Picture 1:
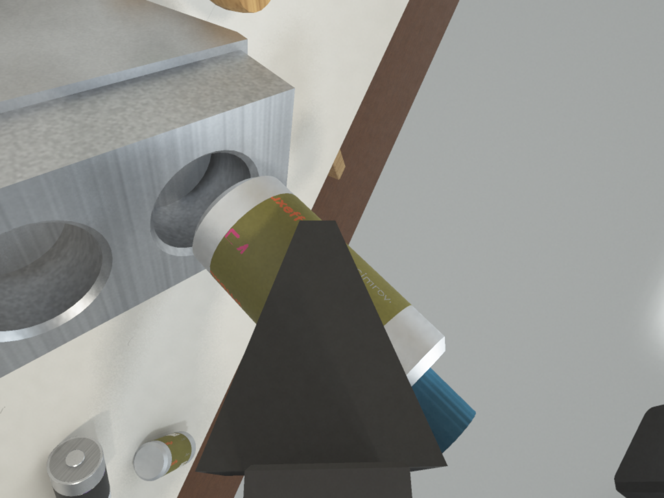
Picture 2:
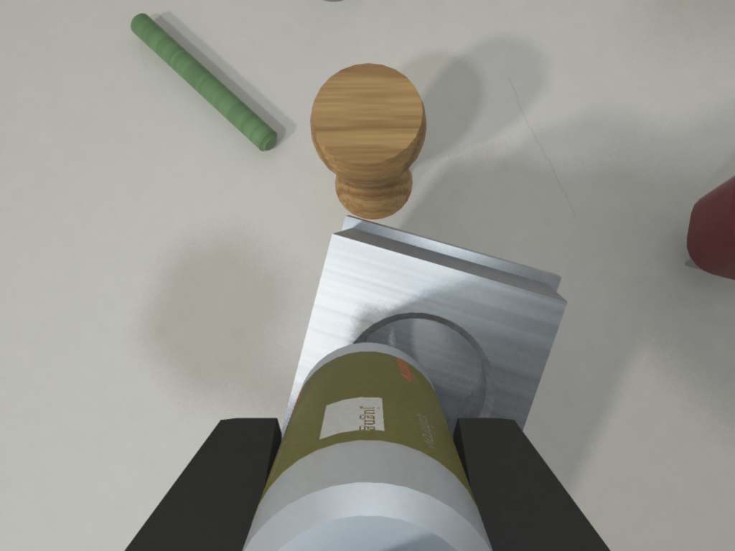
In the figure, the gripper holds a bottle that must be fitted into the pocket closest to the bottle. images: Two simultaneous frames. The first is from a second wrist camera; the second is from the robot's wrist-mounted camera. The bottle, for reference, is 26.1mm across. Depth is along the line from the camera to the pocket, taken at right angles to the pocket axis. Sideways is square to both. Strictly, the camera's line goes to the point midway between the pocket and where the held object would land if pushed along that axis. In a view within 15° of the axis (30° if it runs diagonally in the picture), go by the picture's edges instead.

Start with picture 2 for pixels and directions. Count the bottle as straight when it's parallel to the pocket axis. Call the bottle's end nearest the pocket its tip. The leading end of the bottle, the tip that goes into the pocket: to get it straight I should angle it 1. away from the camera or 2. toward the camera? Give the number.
2
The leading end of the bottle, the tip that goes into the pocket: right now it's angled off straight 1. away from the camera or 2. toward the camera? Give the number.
1
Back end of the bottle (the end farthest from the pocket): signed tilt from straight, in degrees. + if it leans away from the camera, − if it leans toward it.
-3°
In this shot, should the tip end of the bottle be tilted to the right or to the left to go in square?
It should be tilted to the right.
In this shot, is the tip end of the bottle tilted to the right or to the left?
It's tilted to the left.
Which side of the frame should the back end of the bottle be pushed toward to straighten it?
Left
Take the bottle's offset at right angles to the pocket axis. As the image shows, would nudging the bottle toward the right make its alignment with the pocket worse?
No
